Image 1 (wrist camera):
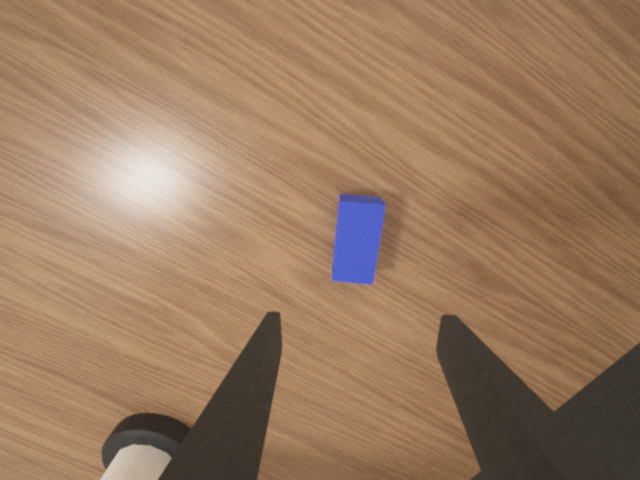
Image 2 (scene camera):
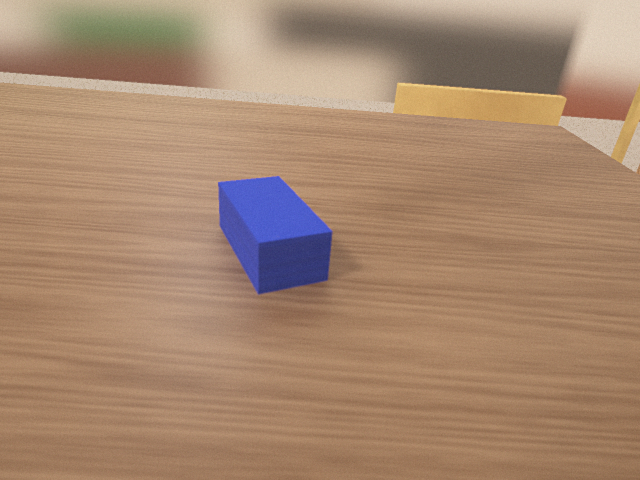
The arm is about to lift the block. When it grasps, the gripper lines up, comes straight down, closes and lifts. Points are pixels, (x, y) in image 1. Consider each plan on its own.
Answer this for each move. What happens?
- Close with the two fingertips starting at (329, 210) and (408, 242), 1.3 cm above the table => It's held firmly, and lifts cleanly.
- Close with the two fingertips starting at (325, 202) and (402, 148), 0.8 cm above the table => A finger catches its edge, and pushes it aside.
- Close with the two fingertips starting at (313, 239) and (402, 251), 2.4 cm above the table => The fingers miss it, and close on air.
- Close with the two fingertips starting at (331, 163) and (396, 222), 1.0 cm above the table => It slips out as the fingers close.
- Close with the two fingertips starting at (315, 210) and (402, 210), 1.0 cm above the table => It's held firmly, and lifts cleanly.
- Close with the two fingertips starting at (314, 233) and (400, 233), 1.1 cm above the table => It's held firmly, and lifts cleanly.
